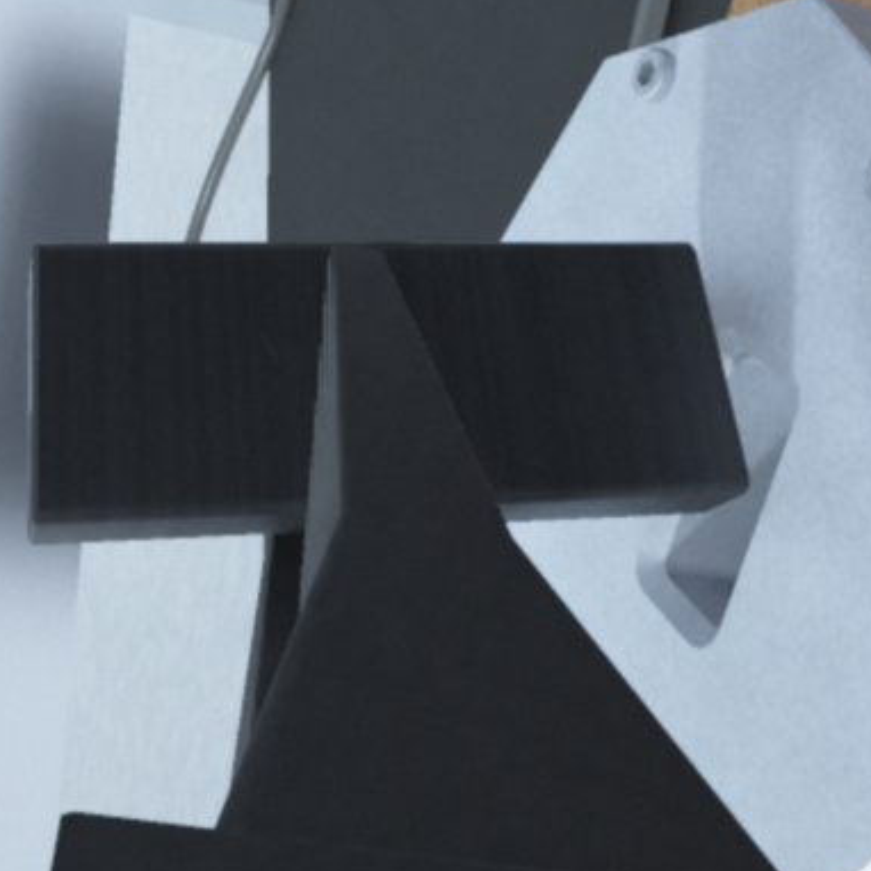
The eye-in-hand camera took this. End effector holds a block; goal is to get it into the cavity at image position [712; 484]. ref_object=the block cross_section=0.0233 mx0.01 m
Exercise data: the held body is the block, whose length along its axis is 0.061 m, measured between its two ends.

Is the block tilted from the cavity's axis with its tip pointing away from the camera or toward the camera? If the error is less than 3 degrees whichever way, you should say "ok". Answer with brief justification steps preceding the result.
If it were straight, the block would be seen about 54° from end-on
It's seen about 61° from end-on
Its rear end leans 61 - 54 = 7° away from the camera, so its tip points toward the camera
Answer: Toward
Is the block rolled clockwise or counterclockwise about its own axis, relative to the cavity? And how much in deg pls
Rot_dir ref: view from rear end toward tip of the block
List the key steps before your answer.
Across its tip, its midline runs from (673, 262) to (726, 498)
Matched to the cavity, that would run from (715, 261) to (683, 486)
So it's rolled about 41° counterclockwise
Answer: 41 degrees counterclockwise
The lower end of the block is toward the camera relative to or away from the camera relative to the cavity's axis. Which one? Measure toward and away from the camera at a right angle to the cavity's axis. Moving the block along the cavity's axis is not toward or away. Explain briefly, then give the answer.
Tip at (699, 375), cavity at (712, 484)
Gap along the axis ≈ 3.8 mm
Pushed straight in, it lands at (733, 382)
Its miss has a component of 10.0 px toward the camera
Scale that way ≈ 6.81 px/mm
Offset = 10.0 / 6.81 = 1.5 mm
Answer: Toward
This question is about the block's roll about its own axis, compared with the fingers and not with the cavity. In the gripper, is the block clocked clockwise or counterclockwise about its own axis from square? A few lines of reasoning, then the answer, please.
Across its tip, its midline runs from (673, 262) to (726, 498)
Square in the fingers, that would run from (652, 298) to (753, 465)
So it's rolled about 31° clockwise
Answer: Clockwise
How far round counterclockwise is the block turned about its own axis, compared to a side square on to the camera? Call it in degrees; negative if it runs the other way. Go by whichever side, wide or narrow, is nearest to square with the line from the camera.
16
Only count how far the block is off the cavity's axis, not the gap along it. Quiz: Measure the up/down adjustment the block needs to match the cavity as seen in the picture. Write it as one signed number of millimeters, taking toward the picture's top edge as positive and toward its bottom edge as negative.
-9.5 mm
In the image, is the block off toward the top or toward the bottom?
Top
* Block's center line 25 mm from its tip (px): (441, 381)
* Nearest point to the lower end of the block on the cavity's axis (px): (678, 478)
